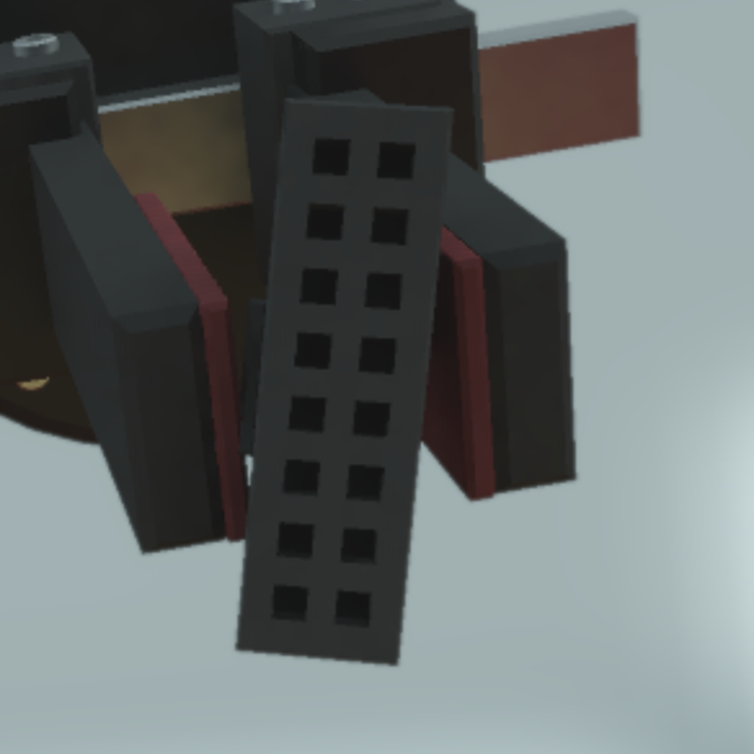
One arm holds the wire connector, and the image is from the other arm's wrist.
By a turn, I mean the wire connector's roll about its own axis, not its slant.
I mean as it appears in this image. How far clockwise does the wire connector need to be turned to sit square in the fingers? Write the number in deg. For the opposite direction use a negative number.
-14
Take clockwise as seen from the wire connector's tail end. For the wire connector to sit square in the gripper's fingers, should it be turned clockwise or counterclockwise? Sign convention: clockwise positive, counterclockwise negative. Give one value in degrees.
14
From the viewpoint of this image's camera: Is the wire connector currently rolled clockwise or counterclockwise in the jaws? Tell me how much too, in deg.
Clockwise, 14 deg
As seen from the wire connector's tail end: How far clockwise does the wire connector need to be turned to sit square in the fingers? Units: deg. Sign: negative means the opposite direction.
14
